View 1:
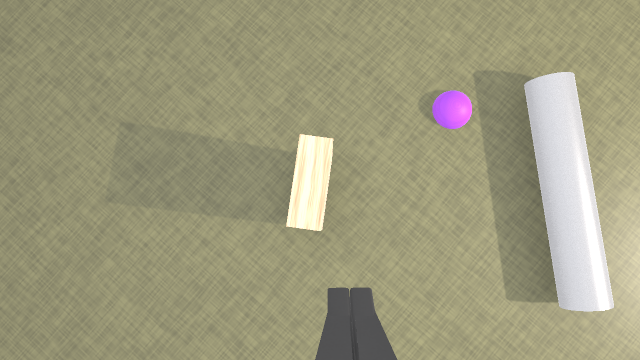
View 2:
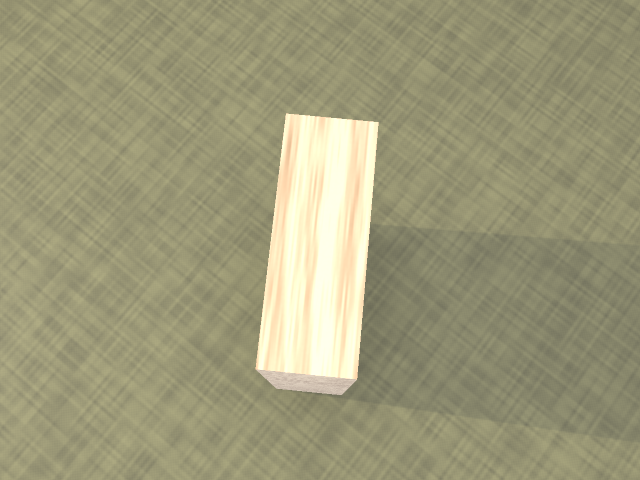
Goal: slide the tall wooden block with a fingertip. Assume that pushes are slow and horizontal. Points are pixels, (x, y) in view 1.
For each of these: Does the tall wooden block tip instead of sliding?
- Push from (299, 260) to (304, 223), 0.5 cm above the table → No
